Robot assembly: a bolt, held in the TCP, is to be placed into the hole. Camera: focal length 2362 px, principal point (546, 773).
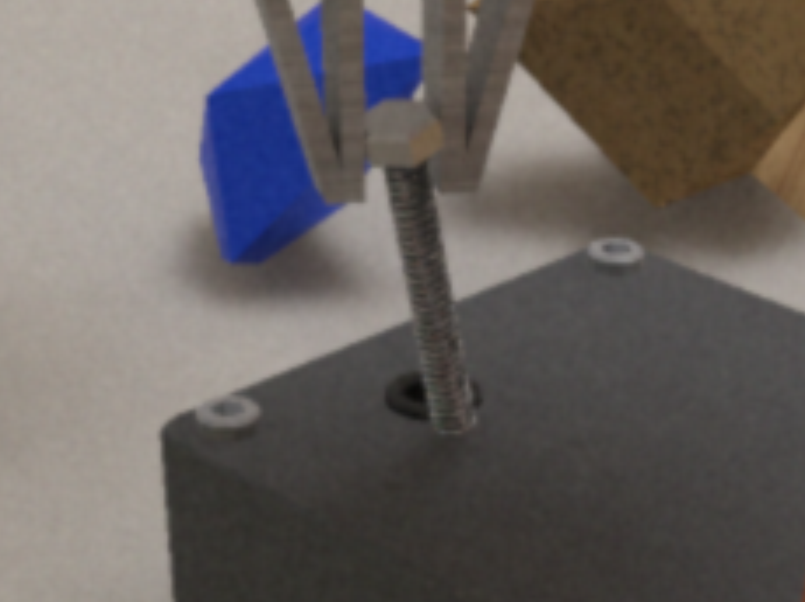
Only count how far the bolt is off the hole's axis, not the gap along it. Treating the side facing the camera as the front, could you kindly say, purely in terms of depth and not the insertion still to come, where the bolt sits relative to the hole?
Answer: In front of it

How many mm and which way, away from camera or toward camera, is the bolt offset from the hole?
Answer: 8.2 mm toward the camera.

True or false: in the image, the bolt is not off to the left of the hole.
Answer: True

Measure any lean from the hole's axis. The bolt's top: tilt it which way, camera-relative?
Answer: Away from the camera.

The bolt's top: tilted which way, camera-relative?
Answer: Toward the camera.

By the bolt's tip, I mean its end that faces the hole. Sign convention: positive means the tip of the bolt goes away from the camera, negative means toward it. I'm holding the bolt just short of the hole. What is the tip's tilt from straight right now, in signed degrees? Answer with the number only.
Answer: 9

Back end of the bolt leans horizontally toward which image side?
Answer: Left
